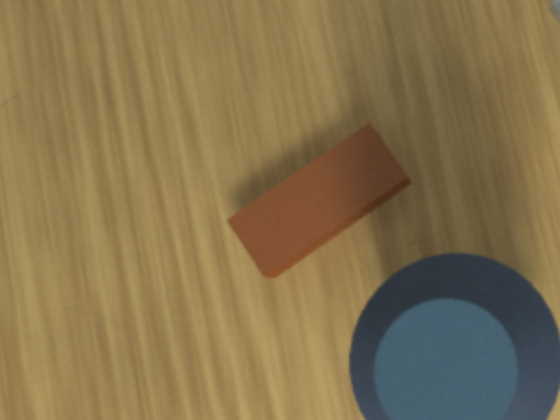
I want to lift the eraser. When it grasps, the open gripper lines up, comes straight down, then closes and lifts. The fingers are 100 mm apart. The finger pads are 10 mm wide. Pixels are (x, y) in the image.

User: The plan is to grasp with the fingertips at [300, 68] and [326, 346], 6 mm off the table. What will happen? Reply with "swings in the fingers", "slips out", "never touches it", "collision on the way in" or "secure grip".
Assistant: secure grip
